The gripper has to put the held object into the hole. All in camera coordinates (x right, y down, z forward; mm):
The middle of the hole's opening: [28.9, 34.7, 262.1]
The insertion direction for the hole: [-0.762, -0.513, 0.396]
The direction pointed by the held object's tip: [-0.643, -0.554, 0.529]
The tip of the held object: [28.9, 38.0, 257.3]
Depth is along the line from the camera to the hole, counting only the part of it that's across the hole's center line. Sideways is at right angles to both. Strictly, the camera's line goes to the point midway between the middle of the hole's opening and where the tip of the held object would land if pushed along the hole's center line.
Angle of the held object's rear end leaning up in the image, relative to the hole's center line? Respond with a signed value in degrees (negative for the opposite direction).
-6

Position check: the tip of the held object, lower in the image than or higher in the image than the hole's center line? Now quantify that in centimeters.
lower, 0.29 cm

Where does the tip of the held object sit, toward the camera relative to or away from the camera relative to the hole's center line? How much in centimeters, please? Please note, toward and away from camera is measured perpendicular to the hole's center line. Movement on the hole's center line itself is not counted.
toward, 0.35 cm

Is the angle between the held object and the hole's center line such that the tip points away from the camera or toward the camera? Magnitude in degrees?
away, 8 deg
